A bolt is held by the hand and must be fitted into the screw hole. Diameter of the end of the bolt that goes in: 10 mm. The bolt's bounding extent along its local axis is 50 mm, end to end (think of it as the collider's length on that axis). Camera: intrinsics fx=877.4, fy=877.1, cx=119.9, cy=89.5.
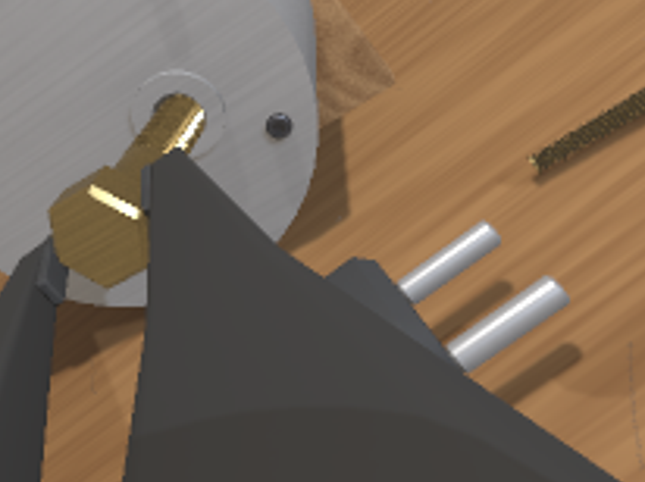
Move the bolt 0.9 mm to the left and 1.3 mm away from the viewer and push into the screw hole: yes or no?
No. Swing the bolt's rear end 8 degrees to the right, pivoting on its tip. Then make that move, and push it straight in.
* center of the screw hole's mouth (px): (177, 117)
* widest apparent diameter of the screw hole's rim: 53 px
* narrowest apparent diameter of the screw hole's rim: 47 px
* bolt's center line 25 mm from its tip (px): (146, 169)
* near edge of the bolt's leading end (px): (188, 96)
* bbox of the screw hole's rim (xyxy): [151, 93, 204, 140]
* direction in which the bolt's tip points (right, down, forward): [0.32, -0.34, 0.88]
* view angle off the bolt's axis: 27 degrees
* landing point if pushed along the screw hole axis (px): (183, 112)
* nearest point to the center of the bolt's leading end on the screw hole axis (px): (176, 121)
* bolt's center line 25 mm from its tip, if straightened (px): (164, 178)
